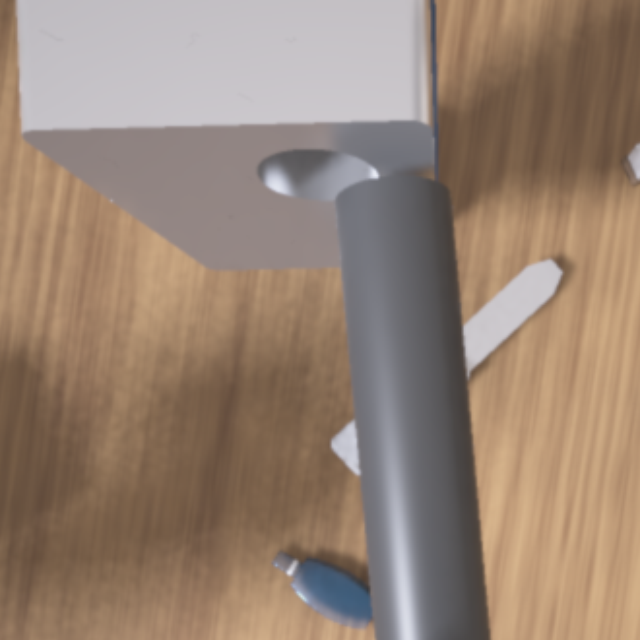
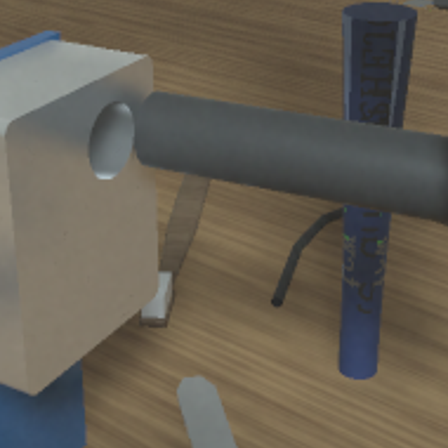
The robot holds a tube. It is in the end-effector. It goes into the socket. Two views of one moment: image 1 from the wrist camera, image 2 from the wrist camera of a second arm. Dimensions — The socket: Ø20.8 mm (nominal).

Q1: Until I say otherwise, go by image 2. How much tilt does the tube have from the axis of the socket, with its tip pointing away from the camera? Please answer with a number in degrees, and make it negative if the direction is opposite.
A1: -3

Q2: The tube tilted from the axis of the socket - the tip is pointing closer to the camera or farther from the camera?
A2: closer

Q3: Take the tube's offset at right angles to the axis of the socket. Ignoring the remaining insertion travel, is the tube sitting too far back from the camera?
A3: Yes.

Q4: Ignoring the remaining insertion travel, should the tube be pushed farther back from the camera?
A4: No.

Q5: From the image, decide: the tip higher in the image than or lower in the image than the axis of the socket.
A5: higher

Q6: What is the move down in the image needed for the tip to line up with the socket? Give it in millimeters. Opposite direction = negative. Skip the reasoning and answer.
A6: 5.3

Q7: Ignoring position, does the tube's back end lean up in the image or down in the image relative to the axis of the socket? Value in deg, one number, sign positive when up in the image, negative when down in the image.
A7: 2

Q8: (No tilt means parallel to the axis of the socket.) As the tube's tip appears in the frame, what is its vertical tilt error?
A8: Tip tilted down
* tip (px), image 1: (393, 201)
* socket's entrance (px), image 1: (318, 177)
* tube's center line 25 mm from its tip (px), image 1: (406, 343)
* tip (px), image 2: (153, 128)
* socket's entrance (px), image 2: (112, 140)
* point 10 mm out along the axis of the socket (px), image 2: (144, 147)
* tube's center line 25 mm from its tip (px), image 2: (238, 143)
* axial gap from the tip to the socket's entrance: 4.4 mm
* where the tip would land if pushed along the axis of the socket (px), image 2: (139, 126)
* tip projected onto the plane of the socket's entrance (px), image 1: (392, 176)

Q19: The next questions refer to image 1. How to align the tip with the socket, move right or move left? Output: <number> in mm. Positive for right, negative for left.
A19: -12.9

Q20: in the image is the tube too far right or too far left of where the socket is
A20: too far right
